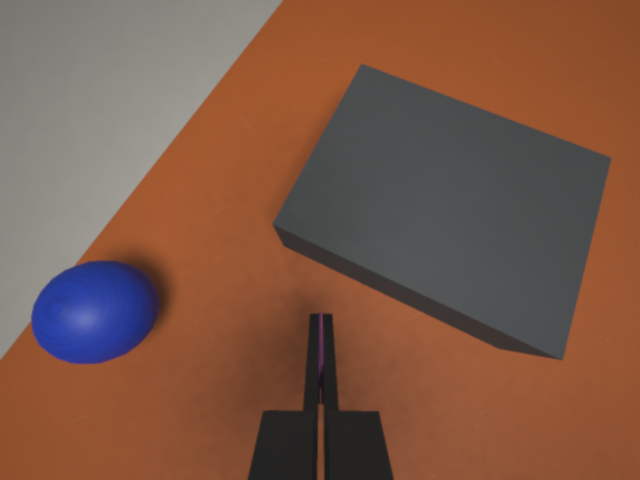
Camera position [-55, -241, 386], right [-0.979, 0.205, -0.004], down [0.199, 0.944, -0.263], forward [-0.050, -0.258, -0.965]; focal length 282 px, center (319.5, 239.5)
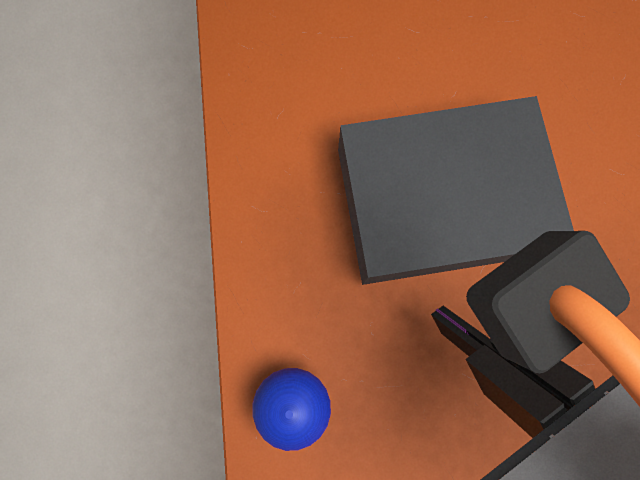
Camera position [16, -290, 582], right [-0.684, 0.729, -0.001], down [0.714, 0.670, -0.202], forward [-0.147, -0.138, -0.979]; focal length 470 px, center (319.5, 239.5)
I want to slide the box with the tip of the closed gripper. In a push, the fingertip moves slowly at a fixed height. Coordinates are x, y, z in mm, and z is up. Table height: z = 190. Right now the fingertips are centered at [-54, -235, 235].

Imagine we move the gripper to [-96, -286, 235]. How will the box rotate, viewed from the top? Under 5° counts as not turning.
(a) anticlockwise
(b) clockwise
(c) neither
b

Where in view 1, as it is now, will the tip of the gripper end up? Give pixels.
[375, 220]

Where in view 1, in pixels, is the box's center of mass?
[430, 206]

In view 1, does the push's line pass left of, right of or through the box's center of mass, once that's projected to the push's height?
Left of it

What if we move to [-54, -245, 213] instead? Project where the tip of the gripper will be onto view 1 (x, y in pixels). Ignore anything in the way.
[317, 309]

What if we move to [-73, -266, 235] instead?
[343, 261]

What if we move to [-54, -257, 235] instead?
[312, 285]

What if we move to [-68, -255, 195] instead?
[335, 291]

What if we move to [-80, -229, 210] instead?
[365, 327]

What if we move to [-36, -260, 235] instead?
[278, 286]

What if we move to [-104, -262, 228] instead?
[398, 261]
